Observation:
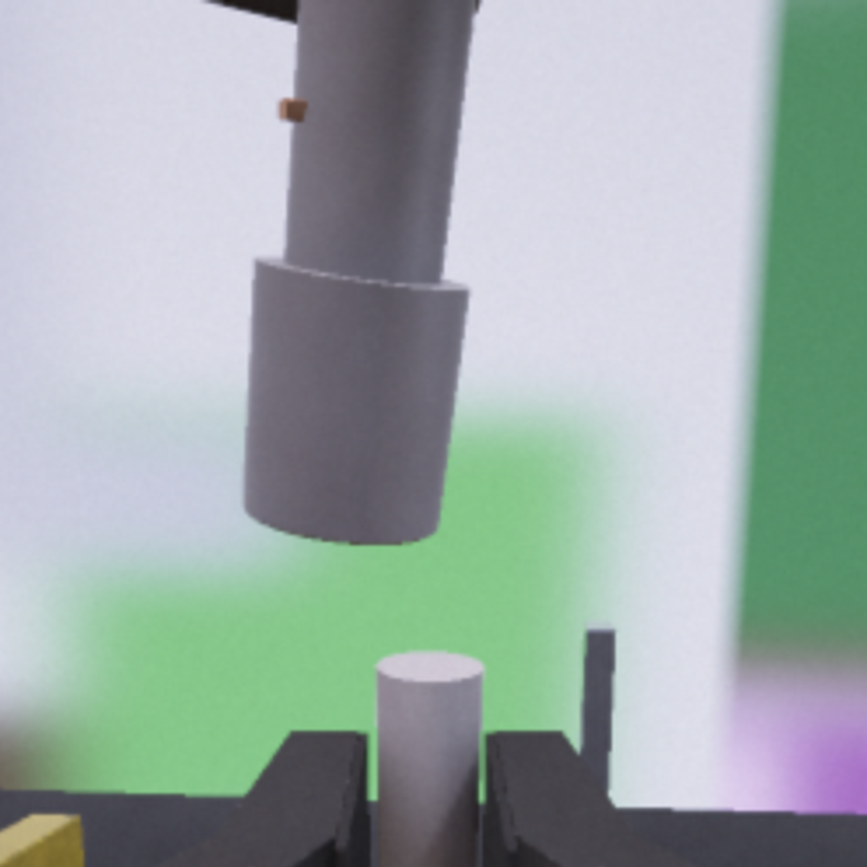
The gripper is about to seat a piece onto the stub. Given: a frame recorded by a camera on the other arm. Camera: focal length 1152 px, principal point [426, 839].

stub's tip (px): [430, 666]
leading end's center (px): [341, 516]
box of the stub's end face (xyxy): [376, 651, 483, 681]
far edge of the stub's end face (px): [428, 651]
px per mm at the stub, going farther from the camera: 3.2
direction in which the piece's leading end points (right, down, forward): [-0.13, 0.86, 0.49]
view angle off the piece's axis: 75°
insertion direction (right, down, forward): [-0.01, 0.91, 0.42]
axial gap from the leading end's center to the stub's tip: 11.3 mm
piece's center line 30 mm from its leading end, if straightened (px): [334, 133]
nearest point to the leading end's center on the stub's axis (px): [431, 535]
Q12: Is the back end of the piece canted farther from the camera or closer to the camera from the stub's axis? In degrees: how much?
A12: closer, 5°
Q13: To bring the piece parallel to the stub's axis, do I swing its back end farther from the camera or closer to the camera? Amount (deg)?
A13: farther, 5°
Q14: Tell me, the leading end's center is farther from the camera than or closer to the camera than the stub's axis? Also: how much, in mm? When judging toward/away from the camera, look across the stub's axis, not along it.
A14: farther, 9.3 mm
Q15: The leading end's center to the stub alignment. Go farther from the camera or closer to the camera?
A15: closer
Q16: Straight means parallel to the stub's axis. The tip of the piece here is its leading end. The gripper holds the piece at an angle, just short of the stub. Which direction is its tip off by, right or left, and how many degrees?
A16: Left, 6 degrees
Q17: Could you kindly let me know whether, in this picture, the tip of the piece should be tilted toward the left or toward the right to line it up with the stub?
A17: The tip should be tilted toward the right.
